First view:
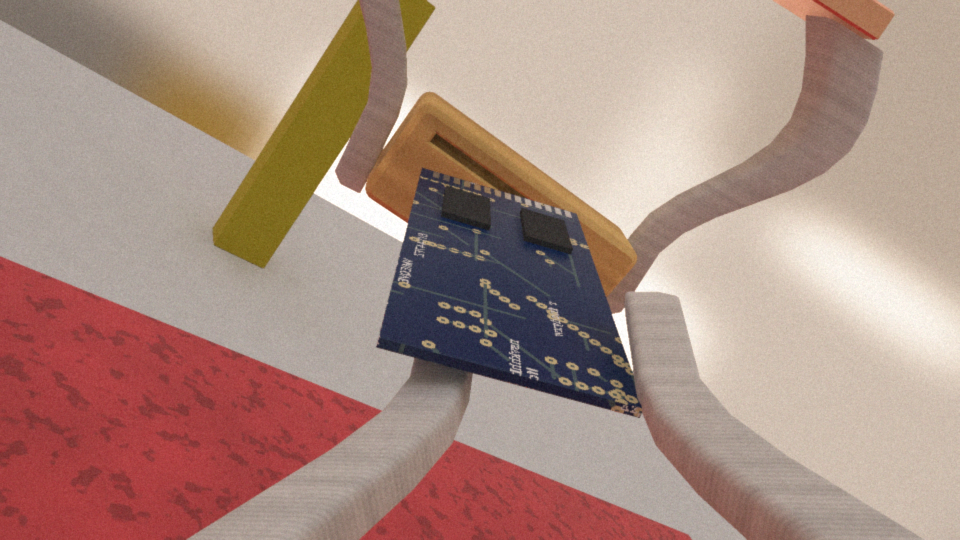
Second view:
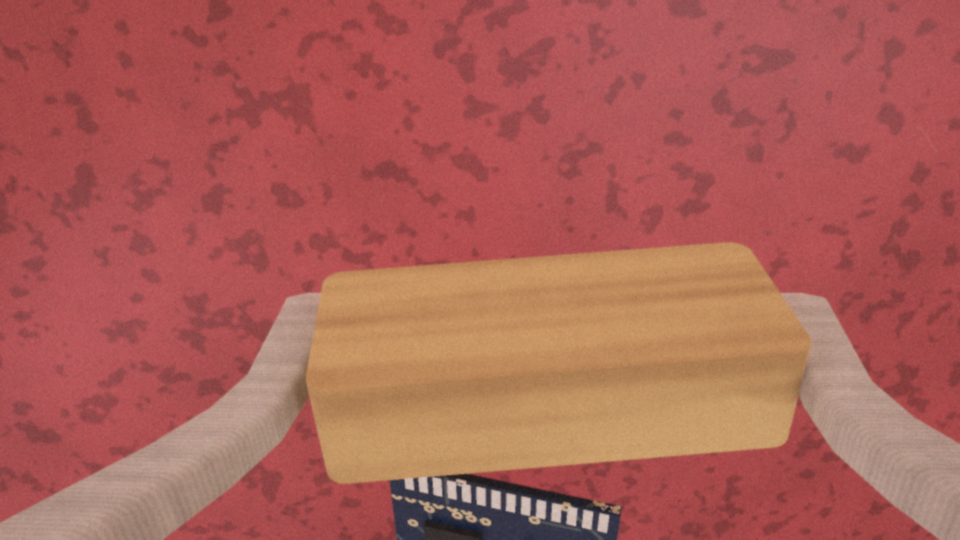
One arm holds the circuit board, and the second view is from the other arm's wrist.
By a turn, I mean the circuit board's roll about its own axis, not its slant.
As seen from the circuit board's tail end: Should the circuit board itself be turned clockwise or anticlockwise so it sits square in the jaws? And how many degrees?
20° anticlockwise
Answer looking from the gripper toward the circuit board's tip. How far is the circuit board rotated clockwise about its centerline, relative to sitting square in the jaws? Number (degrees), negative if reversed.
20
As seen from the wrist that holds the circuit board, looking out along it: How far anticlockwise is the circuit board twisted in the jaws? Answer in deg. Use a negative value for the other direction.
-20
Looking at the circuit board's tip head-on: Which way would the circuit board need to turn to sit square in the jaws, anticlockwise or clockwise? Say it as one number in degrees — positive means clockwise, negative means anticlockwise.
20
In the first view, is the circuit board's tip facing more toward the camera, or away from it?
Away
